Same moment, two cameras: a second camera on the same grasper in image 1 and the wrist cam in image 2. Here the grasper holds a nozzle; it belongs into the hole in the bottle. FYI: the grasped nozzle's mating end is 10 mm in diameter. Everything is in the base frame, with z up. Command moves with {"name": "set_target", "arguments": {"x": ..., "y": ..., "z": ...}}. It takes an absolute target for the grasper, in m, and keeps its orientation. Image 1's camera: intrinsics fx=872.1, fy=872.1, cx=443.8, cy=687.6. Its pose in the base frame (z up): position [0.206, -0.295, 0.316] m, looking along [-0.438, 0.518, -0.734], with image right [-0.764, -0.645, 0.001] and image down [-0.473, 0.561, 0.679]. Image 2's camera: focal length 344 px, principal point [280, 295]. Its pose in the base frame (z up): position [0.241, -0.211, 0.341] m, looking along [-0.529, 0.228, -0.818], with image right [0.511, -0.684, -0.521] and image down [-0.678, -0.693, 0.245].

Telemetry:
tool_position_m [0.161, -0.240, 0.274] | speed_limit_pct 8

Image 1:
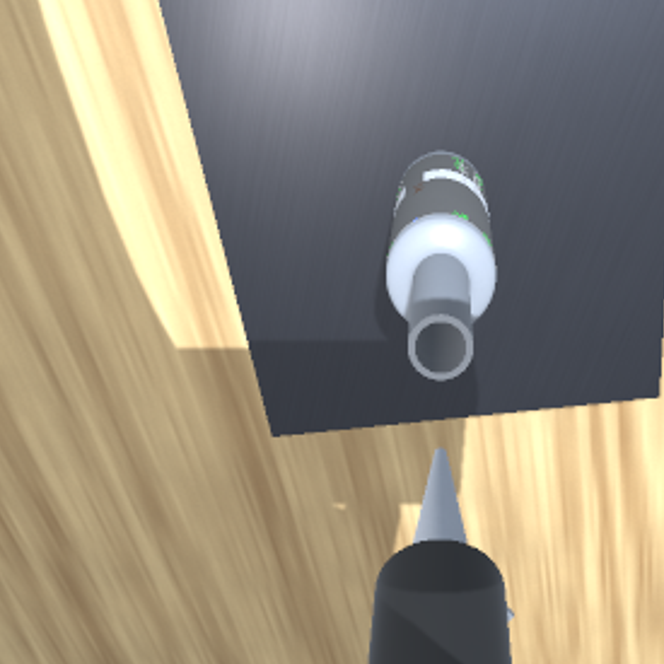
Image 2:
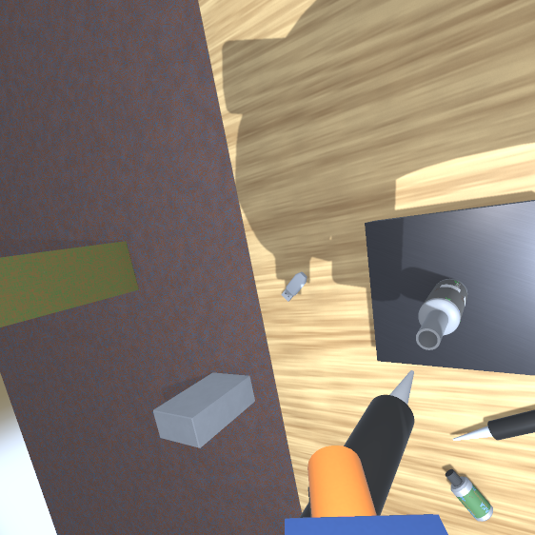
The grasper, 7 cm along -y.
{"name": "set_target", "arguments": {"x": 0.161, "y": -0.310, "z": 0.274}}
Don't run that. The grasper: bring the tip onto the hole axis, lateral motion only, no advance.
{"name": "set_target", "arguments": {"x": 0.161, "y": -0.240, "z": 0.274}}
